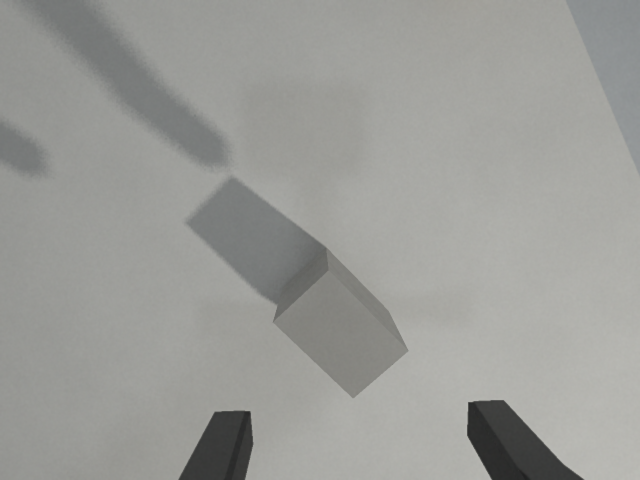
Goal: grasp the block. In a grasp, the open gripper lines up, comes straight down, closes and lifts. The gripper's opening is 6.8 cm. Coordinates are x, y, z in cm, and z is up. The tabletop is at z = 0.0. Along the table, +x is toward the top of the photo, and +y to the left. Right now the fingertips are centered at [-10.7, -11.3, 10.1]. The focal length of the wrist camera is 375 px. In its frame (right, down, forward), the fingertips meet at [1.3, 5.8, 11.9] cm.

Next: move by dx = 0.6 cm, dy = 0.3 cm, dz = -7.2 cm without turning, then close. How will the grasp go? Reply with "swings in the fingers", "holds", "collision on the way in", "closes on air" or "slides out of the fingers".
holds
